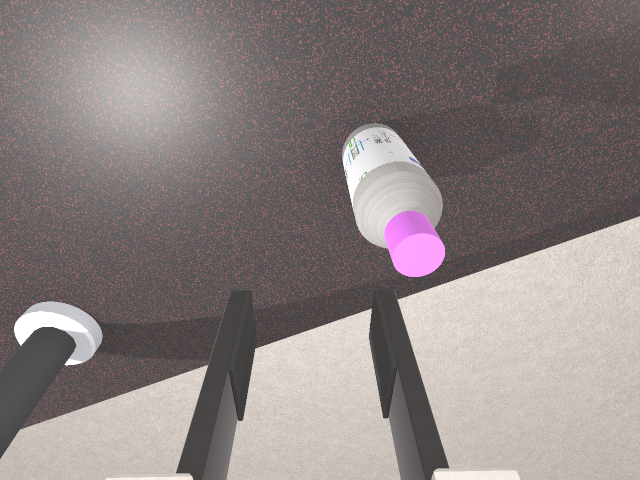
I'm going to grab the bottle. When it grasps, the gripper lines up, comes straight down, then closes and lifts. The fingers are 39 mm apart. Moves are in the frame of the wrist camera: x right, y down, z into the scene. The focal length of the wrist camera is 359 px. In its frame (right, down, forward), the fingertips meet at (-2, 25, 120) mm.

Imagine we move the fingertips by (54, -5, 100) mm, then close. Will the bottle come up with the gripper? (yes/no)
no

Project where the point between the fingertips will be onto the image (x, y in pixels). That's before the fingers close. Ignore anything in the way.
(404, 272)

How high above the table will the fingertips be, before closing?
152 mm

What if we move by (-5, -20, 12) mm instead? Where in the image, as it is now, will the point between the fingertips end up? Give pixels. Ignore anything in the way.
(298, 254)
